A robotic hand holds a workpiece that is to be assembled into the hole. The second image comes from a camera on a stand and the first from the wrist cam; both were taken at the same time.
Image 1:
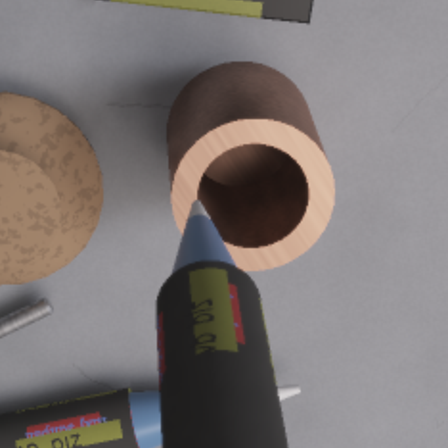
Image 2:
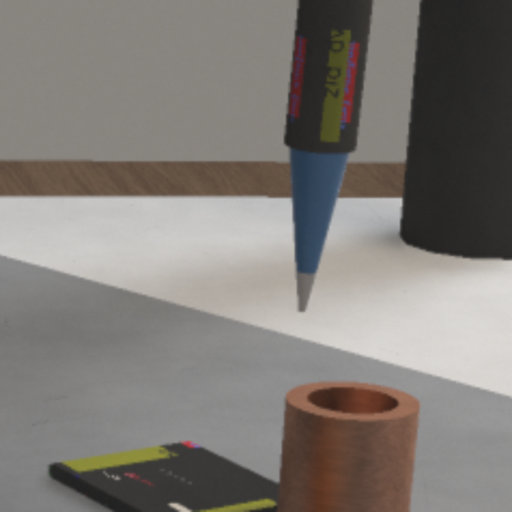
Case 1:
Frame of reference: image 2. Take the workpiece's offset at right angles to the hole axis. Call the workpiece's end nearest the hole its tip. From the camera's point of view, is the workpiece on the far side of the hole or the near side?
The near side
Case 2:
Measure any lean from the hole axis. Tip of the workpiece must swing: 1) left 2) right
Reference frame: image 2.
2
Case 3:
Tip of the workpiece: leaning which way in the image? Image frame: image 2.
Left
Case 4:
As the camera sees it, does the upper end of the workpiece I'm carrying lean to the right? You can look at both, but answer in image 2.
Yes
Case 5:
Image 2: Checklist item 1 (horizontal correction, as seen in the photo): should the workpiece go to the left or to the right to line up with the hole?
Right
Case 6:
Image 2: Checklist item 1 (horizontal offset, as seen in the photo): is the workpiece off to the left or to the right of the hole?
Left
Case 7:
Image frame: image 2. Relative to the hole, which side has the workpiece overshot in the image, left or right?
Left
